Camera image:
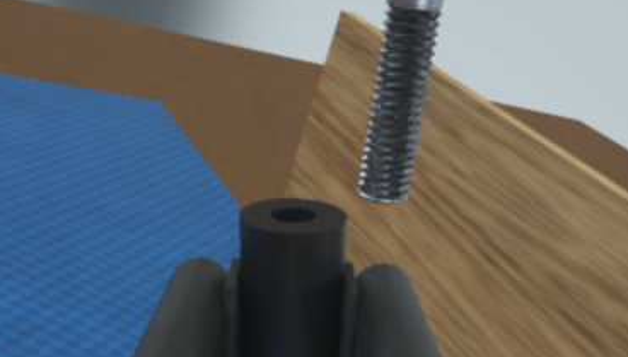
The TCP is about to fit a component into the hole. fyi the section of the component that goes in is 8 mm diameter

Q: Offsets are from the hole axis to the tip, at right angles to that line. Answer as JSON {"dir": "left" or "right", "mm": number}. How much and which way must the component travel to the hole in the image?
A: {"dir": "left", "mm": 14.4}
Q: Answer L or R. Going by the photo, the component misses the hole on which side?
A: R
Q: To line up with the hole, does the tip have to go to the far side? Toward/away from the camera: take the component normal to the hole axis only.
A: yes
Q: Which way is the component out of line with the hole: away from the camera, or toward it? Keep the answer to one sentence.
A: It is out of line toward the camera.
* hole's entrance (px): (293, 214)
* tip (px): (382, 195)
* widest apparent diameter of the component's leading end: 50 px
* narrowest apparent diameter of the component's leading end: 17 px
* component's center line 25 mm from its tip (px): (411, 20)
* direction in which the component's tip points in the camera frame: [-0.10, 0.84, 0.54]
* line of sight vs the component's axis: 71°
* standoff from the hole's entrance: 10.4 mm
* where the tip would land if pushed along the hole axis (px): (377, 259)
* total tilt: 5°
